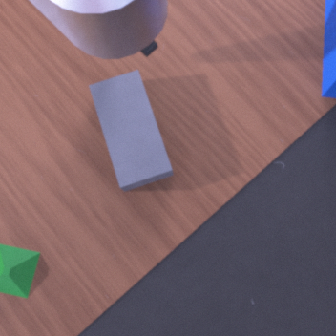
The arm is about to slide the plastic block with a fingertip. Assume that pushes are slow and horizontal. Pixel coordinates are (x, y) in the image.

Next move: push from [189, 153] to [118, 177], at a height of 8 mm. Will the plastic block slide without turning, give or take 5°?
No.
